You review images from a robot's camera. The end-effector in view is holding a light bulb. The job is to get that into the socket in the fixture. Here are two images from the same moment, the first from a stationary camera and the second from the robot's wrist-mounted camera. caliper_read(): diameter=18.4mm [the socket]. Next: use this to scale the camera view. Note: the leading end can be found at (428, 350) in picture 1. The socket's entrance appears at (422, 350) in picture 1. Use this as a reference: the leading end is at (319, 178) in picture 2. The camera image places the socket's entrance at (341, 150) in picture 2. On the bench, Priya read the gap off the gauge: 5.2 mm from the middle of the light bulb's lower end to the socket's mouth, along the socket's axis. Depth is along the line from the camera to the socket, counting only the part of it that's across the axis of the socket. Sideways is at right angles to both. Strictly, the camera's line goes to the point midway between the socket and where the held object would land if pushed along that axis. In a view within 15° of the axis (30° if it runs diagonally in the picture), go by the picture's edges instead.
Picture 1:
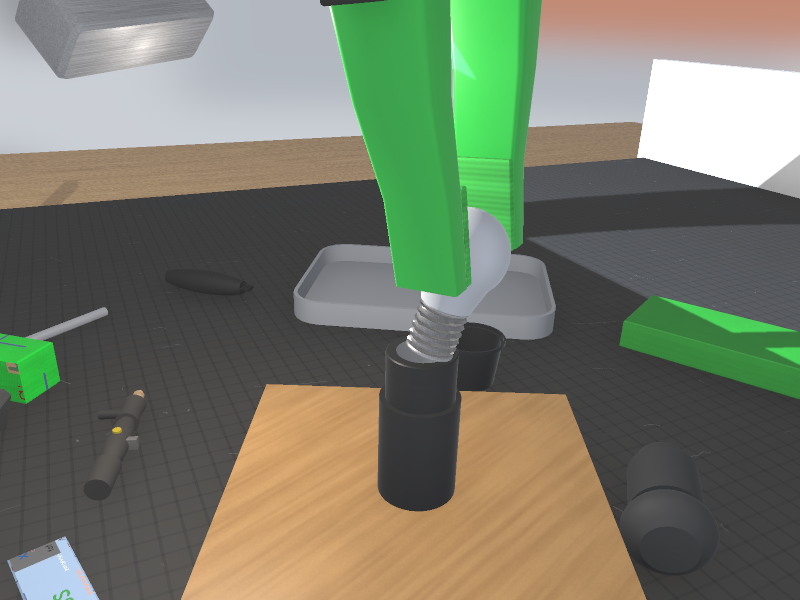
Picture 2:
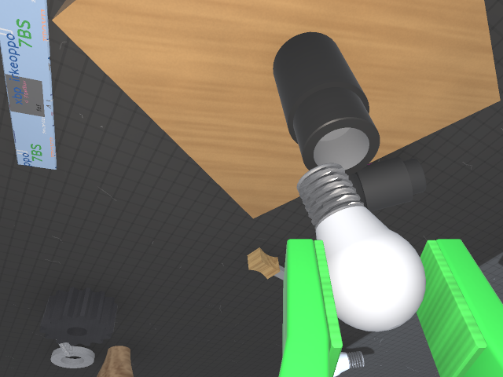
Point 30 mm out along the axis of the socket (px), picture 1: (426, 270)
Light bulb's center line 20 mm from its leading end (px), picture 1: (448, 296)
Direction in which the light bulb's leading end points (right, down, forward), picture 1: [-0.31, 0.90, 0.31]
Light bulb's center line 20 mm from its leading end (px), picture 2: (345, 230)
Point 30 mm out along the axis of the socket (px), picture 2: (369, 220)
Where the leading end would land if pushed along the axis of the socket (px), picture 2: (316, 167)
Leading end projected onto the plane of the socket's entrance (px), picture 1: (428, 364)

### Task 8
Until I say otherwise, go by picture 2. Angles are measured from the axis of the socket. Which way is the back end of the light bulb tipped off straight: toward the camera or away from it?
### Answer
The back end is tipped away from the camera.

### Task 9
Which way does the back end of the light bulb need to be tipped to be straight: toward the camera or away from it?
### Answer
The back end needs to be tipped toward the camera.

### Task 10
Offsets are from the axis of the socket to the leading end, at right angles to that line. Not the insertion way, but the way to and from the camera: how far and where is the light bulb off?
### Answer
3.4 mm too far from the camera

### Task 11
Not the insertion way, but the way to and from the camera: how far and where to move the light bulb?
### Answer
3.4 mm closer to the camera

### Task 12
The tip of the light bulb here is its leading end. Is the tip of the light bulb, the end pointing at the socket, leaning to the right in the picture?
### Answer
No

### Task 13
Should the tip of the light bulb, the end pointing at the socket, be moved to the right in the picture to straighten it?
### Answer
Yes

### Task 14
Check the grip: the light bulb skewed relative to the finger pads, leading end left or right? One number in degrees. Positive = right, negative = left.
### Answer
-18

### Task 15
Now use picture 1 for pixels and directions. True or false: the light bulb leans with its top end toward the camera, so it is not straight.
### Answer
False

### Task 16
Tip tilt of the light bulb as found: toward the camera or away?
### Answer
As found, the tip is tilted 5° toward the camera.
